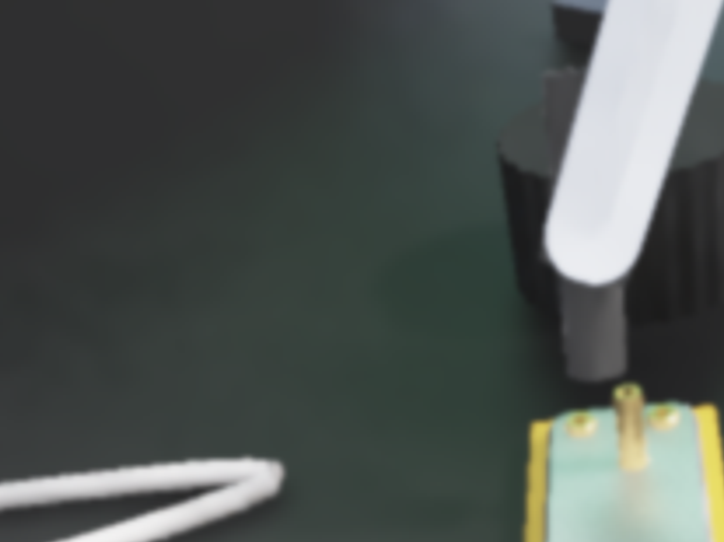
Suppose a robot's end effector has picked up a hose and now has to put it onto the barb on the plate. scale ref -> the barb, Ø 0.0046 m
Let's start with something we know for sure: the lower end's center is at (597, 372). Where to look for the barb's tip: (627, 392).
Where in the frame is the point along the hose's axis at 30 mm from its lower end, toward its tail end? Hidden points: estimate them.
(580, 147)
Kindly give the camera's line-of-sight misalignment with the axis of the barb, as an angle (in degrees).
59 degrees
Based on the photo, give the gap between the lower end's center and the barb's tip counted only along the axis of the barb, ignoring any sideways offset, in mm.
3.6 mm
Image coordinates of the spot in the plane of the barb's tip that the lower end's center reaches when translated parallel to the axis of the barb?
(599, 394)
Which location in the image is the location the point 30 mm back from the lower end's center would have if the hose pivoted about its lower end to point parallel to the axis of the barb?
(576, 163)
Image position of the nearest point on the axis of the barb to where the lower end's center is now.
(625, 370)
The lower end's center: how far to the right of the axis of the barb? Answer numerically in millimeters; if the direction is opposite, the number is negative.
-4.1
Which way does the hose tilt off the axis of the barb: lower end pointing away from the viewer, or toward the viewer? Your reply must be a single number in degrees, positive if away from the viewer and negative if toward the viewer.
-14
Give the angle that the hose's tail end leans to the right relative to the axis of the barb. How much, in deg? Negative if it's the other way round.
1
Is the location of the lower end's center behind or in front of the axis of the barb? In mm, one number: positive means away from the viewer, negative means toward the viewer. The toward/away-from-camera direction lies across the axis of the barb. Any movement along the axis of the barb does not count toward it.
0.4
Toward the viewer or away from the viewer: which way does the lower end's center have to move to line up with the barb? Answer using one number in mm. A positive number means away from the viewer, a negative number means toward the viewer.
-0.4
